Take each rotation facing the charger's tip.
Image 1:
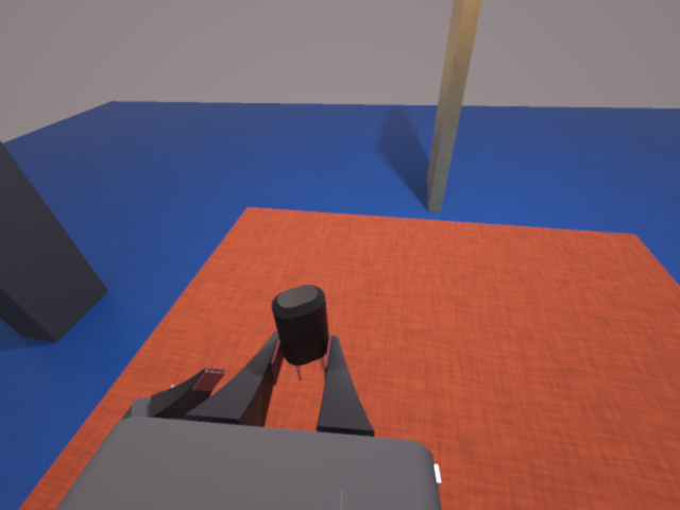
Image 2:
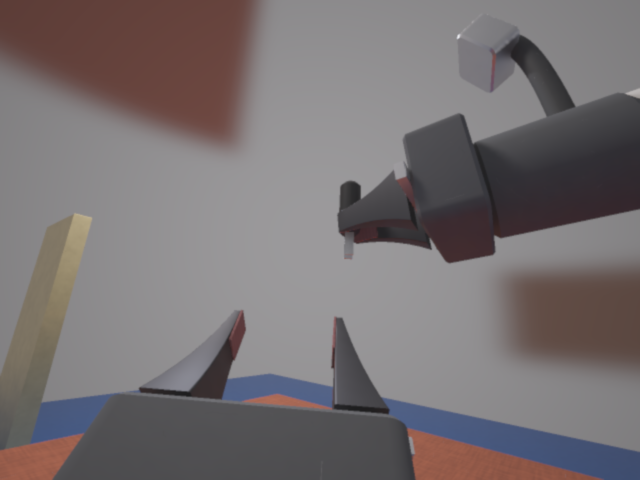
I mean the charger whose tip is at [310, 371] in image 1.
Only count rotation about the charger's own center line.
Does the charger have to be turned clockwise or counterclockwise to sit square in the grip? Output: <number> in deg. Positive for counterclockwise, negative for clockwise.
27

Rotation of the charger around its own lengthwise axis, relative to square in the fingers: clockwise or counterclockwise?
clockwise
